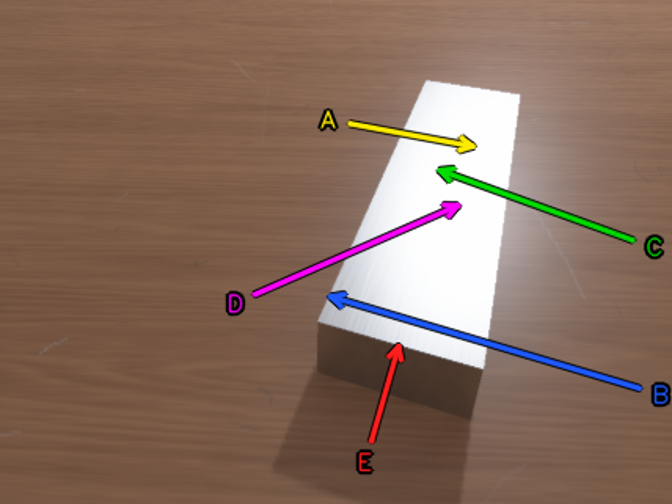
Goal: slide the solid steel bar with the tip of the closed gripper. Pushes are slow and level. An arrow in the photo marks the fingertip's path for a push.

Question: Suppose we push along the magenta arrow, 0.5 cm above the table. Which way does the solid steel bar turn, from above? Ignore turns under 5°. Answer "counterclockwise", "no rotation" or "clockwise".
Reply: counterclockwise
